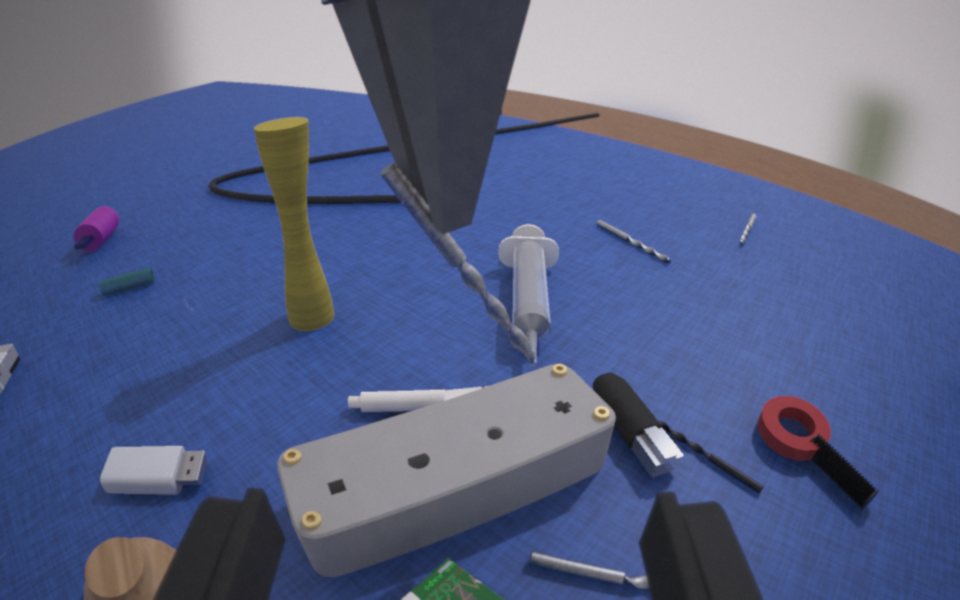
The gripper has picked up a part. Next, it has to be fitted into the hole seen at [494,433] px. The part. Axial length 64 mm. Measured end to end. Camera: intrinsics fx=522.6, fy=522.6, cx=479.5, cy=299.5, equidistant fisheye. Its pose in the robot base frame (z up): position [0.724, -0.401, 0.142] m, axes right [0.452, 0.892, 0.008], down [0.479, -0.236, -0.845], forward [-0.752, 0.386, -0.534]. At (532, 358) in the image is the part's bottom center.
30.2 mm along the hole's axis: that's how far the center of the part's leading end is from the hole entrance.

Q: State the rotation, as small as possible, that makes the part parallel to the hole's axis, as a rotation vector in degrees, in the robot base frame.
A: [-30, 15, 0]
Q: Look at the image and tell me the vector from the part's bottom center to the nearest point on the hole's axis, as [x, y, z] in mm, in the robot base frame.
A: [-4.7, -8.2, 0.0]
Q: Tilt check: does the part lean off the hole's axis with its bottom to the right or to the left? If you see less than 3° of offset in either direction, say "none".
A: right
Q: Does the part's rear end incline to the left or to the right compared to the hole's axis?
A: left
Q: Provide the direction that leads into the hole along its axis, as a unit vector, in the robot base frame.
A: [0.00, 0.00, -1.00]
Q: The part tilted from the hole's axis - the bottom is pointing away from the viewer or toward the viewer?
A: away
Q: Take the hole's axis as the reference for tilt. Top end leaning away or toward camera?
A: toward
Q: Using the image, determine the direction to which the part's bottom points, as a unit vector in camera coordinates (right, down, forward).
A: [0.55, 0.71, 0.45]
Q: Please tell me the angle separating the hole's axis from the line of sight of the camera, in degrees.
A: 43°
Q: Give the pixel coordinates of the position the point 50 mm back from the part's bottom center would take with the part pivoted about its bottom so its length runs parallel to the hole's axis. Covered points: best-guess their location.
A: (545, 181)
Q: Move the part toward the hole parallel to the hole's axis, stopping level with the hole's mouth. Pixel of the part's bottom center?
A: (525, 434)
